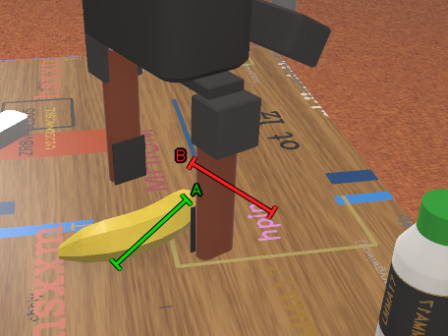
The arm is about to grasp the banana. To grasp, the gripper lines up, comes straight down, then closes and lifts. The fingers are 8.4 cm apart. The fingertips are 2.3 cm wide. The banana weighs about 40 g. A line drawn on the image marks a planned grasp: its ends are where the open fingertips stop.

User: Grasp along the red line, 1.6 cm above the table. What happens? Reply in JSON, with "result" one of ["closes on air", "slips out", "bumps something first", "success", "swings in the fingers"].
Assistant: {"result": "closes on air"}
